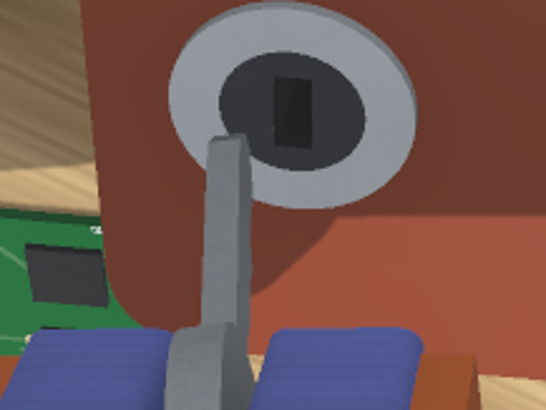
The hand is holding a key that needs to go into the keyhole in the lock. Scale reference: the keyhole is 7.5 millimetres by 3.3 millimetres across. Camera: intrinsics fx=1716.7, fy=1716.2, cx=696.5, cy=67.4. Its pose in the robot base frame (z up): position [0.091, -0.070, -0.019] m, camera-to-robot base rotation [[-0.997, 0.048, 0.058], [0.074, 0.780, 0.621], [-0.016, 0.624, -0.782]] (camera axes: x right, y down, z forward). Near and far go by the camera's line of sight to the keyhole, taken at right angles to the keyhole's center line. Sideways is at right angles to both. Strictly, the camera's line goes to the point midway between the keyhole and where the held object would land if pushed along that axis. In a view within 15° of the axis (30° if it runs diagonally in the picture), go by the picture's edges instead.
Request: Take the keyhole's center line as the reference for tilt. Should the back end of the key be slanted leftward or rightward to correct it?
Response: It should be slanted leftward.
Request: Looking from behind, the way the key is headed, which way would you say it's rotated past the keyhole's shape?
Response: Counterclockwise.
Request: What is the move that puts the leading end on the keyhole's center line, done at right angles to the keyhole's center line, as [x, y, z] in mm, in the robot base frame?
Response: [-3.4, 1.8, 0.1]
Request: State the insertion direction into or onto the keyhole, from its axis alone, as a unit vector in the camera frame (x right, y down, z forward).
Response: [0.01, -0.55, 0.83]
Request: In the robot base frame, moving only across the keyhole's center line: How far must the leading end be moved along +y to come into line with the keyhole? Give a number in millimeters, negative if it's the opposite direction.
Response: 2
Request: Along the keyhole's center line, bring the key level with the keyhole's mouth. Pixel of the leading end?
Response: [249, 98]
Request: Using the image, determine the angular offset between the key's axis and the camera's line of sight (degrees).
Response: 46°
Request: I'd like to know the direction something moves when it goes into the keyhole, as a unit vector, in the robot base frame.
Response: [0.02, 0.09, -1.00]
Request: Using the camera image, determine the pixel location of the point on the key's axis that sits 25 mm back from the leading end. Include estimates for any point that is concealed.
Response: [226, 387]
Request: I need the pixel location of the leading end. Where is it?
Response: [232, 142]
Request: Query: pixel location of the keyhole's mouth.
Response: [292, 112]
